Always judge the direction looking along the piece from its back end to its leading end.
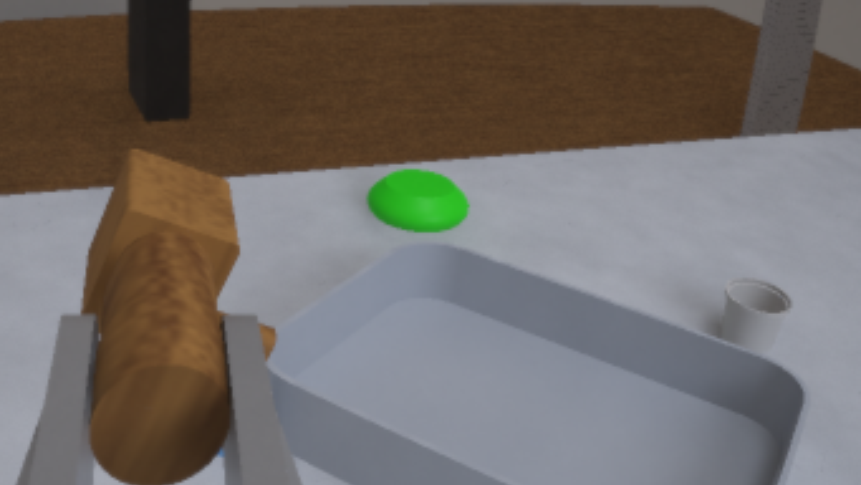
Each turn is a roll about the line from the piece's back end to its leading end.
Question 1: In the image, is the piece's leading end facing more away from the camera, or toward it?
away

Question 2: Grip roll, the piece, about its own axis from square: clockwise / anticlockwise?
clockwise
